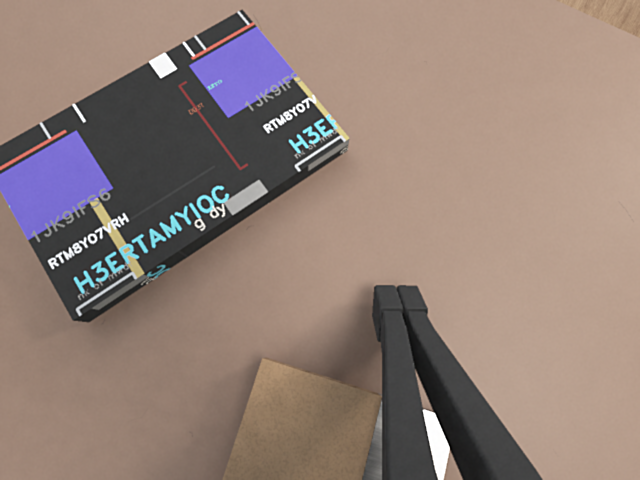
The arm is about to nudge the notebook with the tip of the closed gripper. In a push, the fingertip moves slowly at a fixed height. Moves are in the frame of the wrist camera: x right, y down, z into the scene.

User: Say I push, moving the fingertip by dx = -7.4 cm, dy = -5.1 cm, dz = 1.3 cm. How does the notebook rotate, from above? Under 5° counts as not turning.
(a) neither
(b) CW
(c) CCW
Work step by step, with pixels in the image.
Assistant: The push goes from (394, 301) to (215, 178).
In the image, it goes mostly left.
The center of mass is at (171, 153).
The push's line passes through the center of mass.
Pushing left, through the center of mass, slides it with almost no turn.
Answer: a

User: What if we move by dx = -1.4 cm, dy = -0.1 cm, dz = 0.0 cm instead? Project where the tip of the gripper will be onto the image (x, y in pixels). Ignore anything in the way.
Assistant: (358, 298)
